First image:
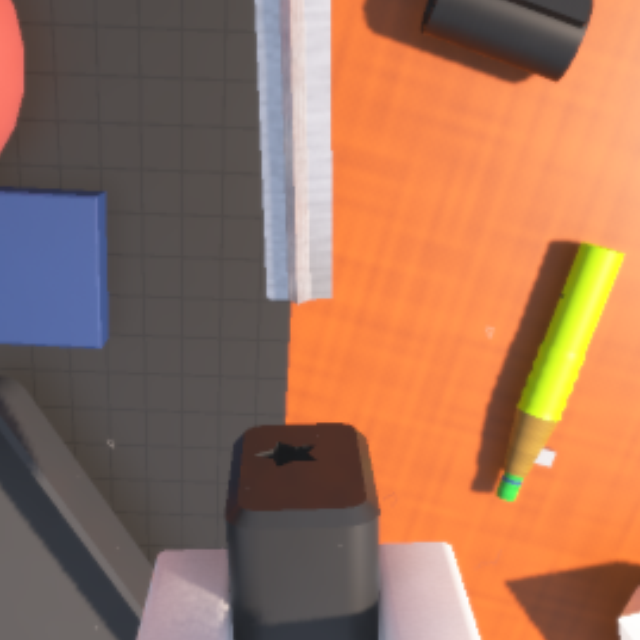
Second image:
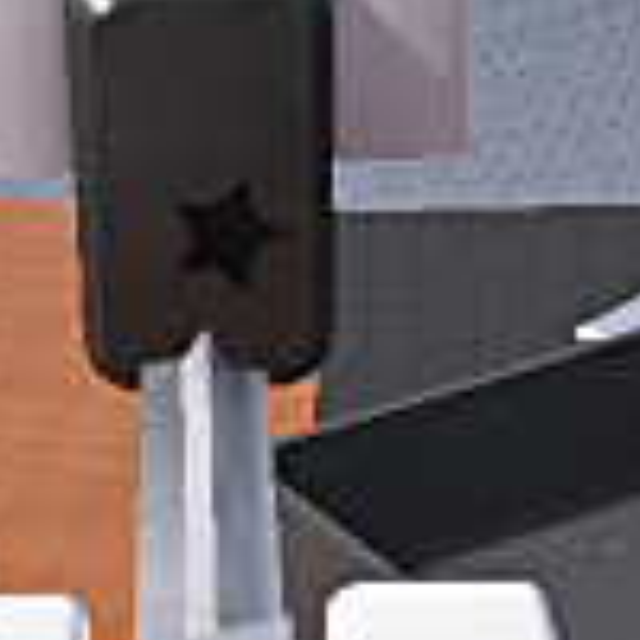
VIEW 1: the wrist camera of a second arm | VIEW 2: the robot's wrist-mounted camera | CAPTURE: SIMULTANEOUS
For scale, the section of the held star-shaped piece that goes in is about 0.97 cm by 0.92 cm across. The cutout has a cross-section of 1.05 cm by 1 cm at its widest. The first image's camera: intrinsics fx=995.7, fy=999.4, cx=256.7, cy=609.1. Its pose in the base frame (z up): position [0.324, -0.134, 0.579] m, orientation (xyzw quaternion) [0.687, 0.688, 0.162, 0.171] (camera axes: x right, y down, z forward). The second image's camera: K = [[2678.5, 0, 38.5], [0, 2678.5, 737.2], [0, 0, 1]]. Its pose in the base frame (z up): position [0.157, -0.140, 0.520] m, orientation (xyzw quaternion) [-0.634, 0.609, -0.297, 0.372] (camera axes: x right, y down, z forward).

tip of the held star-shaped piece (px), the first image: (300, 295)
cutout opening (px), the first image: (288, 453)
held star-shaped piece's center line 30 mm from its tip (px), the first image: (295, 66)
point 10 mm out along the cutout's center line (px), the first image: (286, 391)
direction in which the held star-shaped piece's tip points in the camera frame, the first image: [0.05, 0.86, 0.51]
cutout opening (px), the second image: (227, 237)
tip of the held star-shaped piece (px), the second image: (202, 387)
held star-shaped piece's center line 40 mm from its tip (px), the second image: (207, 617)
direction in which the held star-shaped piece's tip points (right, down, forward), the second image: [0.04, -0.50, 0.87]
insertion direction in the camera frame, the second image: [0.04, -0.50, 0.87]
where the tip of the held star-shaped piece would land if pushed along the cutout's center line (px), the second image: (199, 286)
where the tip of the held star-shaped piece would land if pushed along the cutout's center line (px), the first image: (304, 442)

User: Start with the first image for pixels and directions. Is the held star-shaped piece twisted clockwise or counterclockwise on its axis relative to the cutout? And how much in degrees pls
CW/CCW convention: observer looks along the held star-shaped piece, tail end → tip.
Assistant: counterclockwise, 12°

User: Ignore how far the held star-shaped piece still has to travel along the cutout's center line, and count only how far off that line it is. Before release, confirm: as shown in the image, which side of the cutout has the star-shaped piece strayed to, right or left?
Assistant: Right

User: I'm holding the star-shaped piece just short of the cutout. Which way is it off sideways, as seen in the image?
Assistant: Right.

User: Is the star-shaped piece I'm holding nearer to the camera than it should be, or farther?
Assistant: It's farther than it should be.

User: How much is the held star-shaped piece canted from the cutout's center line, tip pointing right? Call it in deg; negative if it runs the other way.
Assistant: 0

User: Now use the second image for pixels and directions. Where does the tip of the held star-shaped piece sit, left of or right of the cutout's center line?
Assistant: left

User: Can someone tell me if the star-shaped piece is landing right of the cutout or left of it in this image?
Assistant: It's landing left of it.

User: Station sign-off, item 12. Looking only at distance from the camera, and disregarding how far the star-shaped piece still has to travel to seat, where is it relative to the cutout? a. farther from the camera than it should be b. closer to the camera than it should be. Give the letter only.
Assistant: a

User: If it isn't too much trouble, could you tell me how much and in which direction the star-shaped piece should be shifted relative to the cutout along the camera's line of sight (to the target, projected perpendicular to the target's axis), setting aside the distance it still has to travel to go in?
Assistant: 4 mm toward the camera
